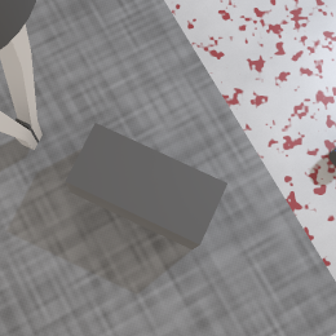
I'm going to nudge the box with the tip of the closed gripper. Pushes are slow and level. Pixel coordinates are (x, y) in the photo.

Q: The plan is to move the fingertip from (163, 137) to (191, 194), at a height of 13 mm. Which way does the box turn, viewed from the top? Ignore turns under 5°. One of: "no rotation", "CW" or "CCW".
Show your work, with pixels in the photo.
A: In the photo, it goes mostly down.
The center of mass is at (145, 188).
The push's line passes right of the center of mass.
Pushing down, right of the center of mass, turns it clockwise.
Answer: CW
